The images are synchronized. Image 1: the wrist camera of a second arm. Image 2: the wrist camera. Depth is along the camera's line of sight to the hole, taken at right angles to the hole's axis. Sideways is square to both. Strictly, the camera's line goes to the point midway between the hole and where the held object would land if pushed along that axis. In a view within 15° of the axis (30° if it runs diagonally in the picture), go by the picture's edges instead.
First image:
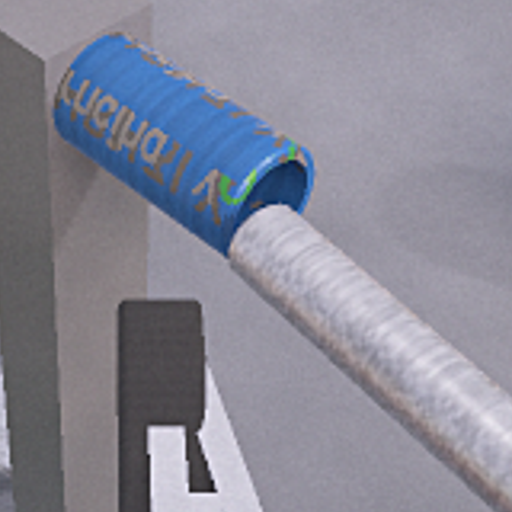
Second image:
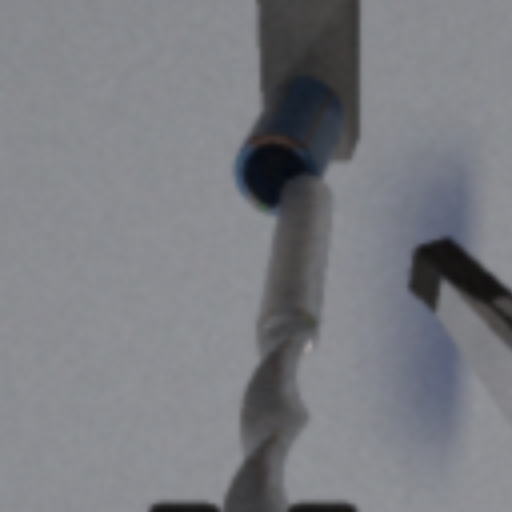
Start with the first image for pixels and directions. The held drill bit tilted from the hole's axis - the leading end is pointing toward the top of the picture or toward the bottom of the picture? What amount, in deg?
5° up
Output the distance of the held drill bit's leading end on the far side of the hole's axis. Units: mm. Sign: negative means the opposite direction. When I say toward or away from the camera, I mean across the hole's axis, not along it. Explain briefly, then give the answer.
The first image: leading end at (256, 235), hole at (270, 207)
The second image: leading end at (307, 198), hole at (276, 176)
Let g be the gap along the axis, d the offset away from the first image's camera, and s the offset downward in the first image
s ≈ 3.3 mm
In the first image it looks 0.4 mm out along the axis: 0.88 g + 0.48 d - 0.01 s = 0.4
In the second image it looks 6.1 mm across the axis (right is positive): -0.92 d + 0.4 s = 6.1
Solving: g = 3.3 mm, d = -5.2 mm
=> -5.2
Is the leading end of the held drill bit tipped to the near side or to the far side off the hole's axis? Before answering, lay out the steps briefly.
If it were straight, the held drill bit would be seen about 61° from end-on
It's seen about 57° from end-on
Its rear end leans 61 - 57 = 4° to the near side, so its leading end points to the far side
=> Far side
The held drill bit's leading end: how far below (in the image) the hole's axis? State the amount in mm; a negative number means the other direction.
3.3
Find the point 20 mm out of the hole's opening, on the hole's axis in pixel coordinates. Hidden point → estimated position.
(411, 304)
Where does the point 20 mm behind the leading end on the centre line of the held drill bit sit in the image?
(384, 349)
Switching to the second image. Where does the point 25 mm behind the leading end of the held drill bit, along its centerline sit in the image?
(297, 266)
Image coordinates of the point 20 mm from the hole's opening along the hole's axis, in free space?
(251, 227)
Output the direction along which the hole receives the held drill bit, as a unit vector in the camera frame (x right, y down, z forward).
[0.12, -0.63, 0.77]
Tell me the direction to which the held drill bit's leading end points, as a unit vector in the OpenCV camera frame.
[0.00, -0.63, 0.78]
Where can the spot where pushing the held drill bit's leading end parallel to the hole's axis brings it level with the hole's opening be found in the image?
(311, 190)
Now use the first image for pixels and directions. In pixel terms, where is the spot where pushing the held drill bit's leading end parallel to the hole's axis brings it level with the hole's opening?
(233, 218)
